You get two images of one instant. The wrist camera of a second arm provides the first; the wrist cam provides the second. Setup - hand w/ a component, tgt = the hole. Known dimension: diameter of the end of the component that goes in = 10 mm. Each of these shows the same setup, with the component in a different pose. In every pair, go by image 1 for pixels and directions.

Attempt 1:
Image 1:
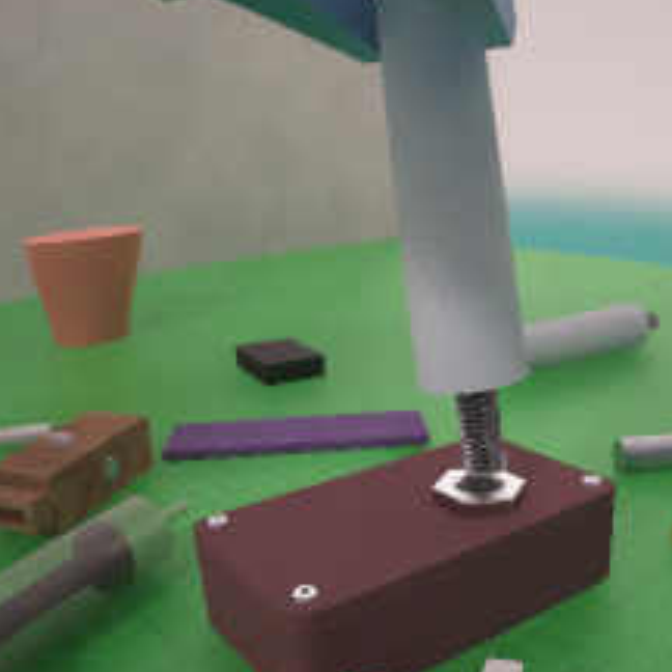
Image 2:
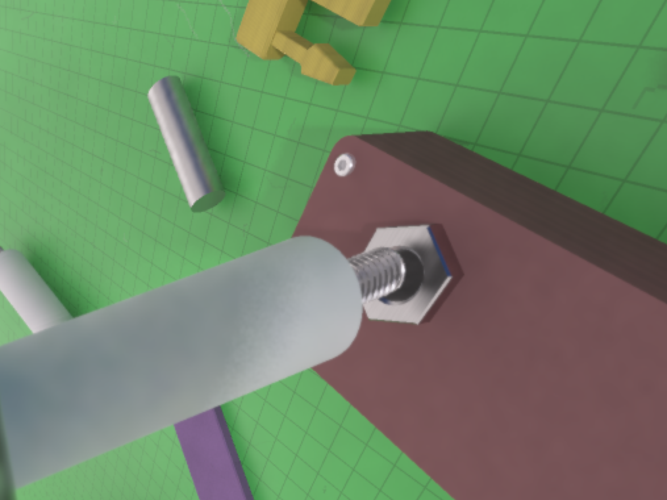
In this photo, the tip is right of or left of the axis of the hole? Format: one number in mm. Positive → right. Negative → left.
2

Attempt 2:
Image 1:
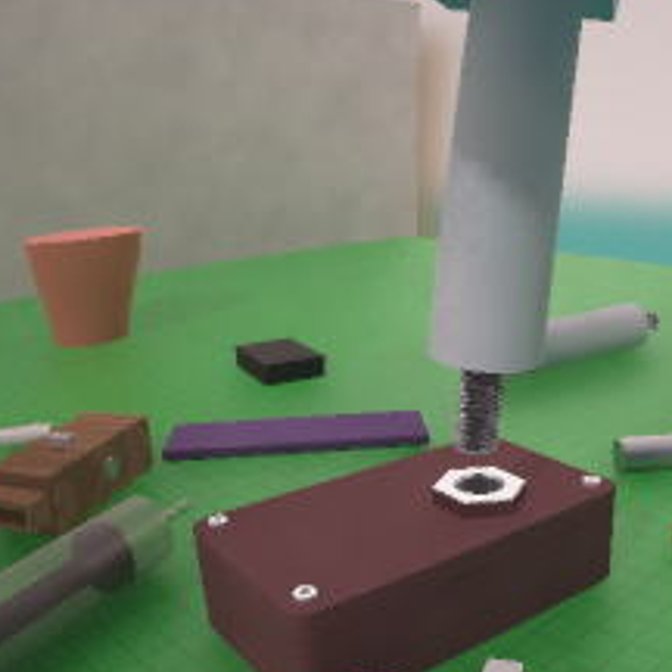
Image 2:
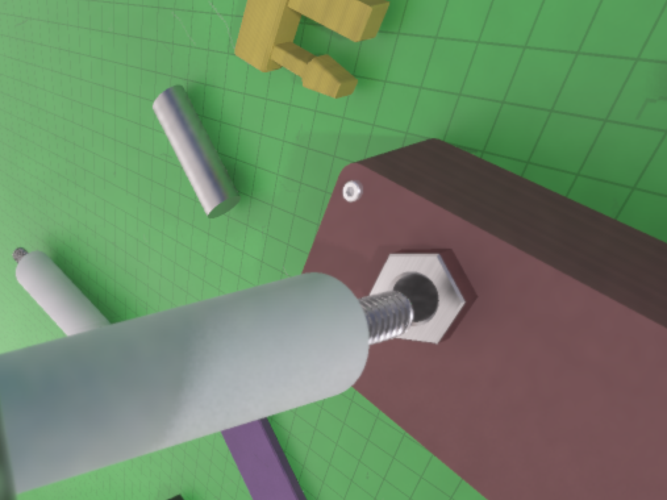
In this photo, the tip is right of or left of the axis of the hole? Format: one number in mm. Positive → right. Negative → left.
-1

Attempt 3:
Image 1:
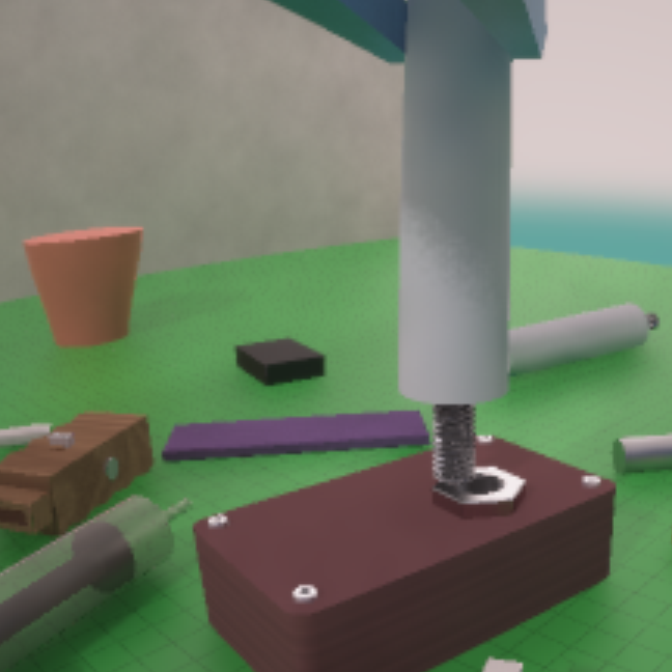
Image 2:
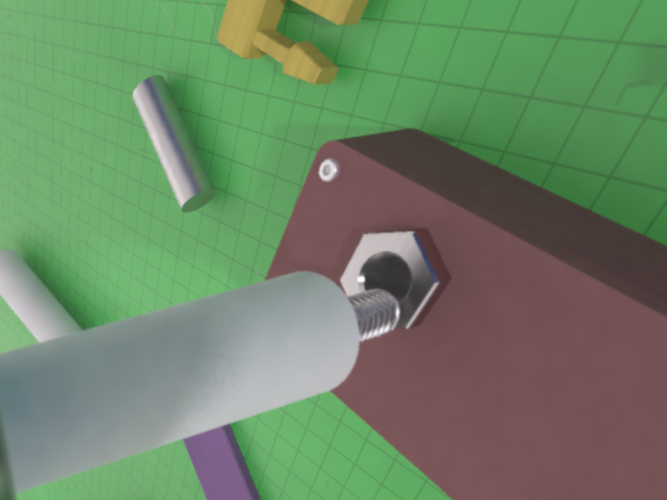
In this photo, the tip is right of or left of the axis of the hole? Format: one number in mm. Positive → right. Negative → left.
-6

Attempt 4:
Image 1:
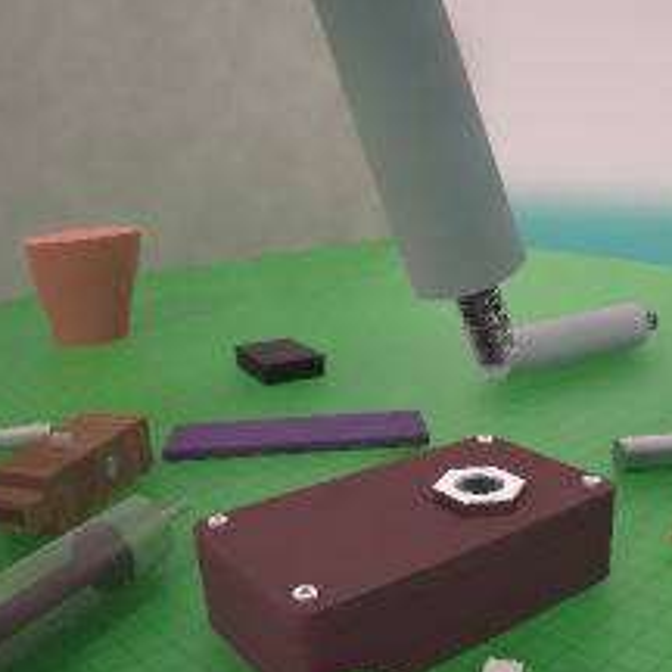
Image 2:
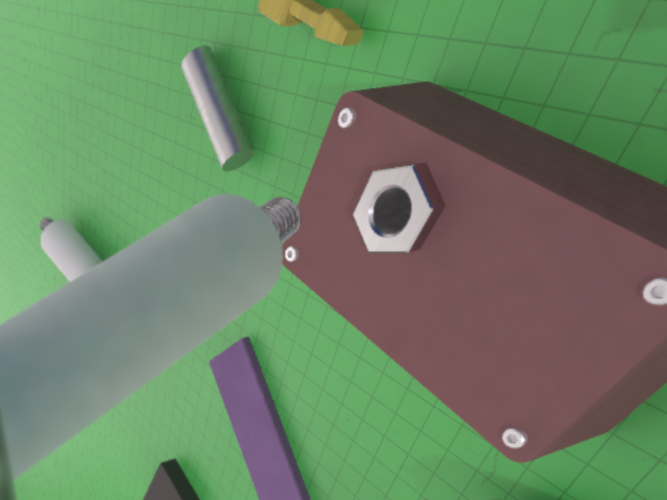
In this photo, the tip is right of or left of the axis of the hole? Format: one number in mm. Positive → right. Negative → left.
4

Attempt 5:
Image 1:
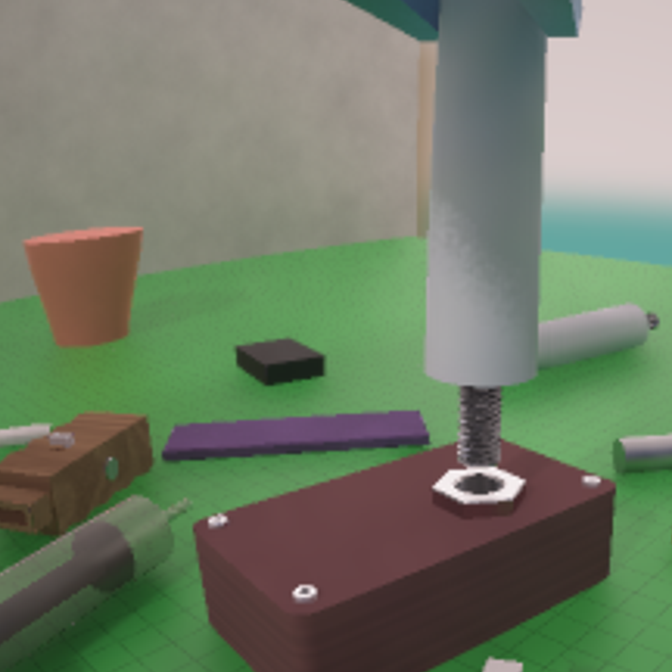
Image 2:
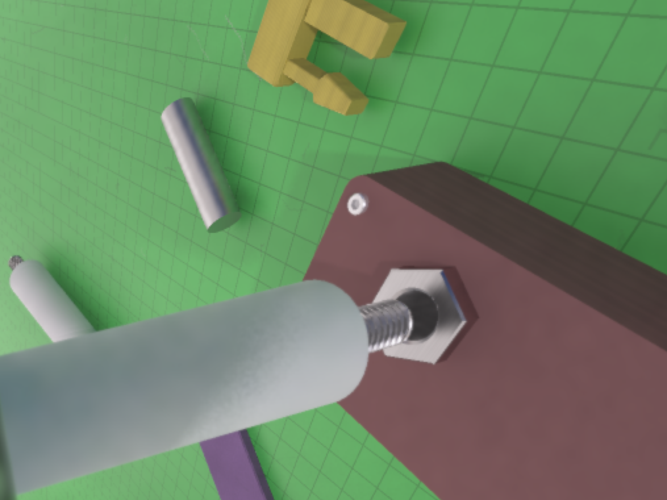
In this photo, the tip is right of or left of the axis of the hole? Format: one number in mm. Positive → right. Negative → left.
0

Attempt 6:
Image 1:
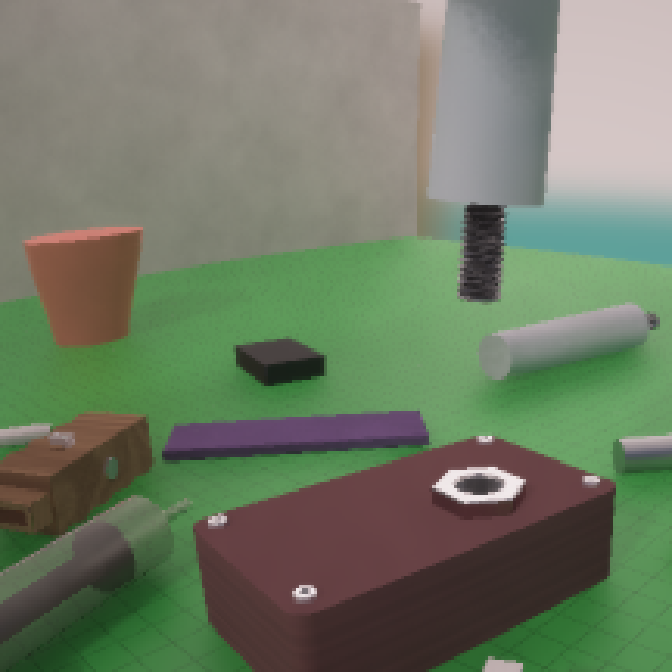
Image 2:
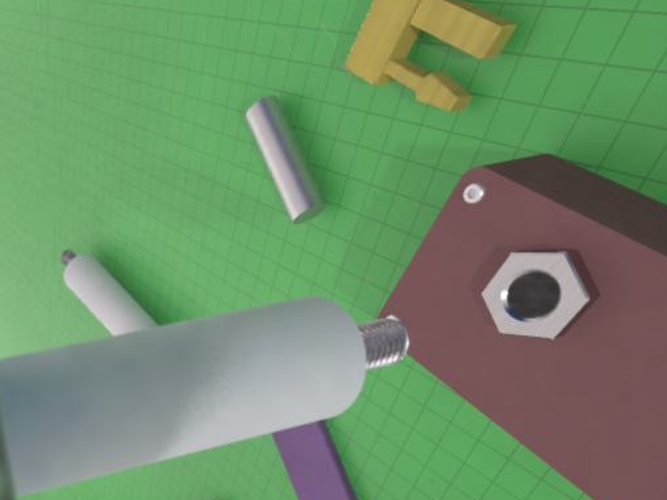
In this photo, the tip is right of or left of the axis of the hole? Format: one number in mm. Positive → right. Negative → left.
-1
